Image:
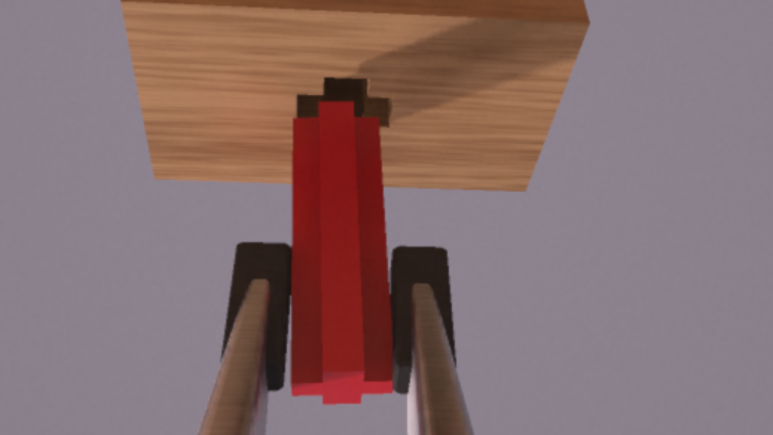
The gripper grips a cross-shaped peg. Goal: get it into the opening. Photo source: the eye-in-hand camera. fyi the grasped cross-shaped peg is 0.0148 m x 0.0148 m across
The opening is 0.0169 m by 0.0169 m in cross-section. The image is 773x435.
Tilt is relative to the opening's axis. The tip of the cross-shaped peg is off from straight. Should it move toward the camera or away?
away
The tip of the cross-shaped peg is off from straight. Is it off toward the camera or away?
toward
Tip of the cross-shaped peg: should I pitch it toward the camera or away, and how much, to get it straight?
Away, 6°
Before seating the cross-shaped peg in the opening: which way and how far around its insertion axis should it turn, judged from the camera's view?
clockwise 2°
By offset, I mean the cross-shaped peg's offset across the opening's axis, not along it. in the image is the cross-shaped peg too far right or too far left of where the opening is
too far left
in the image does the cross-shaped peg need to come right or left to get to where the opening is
right
